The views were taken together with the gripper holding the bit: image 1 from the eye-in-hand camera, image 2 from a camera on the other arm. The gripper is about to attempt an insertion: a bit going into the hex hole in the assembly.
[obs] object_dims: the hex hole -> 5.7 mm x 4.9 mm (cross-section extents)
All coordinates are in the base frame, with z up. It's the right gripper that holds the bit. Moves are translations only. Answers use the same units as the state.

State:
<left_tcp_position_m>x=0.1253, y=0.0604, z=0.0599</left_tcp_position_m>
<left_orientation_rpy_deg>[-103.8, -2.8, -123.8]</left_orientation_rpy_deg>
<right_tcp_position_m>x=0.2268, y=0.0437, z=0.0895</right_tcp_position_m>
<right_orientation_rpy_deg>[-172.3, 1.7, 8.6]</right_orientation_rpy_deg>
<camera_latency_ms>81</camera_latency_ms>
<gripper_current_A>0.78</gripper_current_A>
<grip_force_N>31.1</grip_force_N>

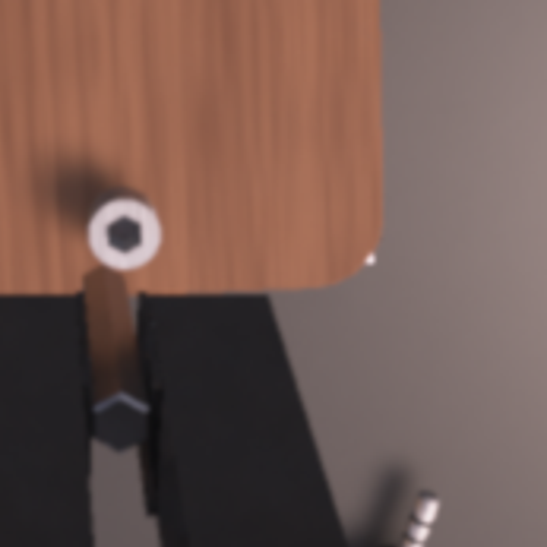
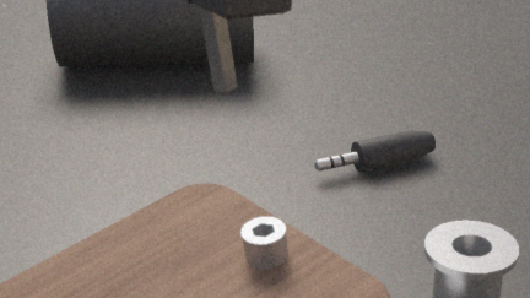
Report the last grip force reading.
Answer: 31.1 N
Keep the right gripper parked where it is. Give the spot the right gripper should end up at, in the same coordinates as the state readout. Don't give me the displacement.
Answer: x=0.2268, y=0.0437, z=0.0895
